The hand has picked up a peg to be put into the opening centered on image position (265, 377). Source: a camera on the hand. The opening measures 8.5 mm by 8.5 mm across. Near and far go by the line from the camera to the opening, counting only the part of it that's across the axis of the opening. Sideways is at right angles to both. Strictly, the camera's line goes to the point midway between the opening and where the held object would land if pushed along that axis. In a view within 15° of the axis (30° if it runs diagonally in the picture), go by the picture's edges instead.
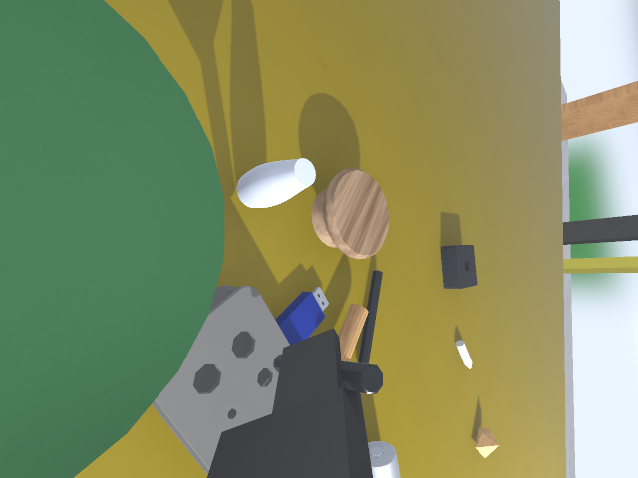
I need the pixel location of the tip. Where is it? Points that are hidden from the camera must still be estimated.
(281, 363)

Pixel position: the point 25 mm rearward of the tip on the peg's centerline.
(304, 367)

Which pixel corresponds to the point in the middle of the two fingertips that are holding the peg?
(320, 360)

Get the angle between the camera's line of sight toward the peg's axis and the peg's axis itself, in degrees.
21.6°

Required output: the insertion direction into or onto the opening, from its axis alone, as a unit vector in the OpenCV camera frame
[-0.68, 0.10, 0.72]

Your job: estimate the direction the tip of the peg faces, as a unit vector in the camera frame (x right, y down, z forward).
[-0.46, 0.26, 0.85]

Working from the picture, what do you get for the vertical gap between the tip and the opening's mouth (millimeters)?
14.8 mm

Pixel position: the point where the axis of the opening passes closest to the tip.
(283, 384)

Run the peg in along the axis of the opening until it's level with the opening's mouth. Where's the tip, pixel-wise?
(262, 357)

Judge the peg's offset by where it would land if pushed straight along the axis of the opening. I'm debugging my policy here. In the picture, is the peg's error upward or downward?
Upward

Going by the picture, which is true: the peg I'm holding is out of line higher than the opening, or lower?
higher

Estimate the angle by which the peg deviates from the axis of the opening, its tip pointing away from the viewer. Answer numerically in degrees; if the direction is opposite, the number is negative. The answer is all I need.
17.3

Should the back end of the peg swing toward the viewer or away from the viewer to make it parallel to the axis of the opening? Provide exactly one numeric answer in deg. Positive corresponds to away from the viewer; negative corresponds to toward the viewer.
17.3

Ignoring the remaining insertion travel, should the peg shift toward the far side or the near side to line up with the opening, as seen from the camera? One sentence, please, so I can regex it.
It should shift toward the far side.

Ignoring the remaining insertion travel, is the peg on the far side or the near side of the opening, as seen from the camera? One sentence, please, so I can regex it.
It is on the near side.
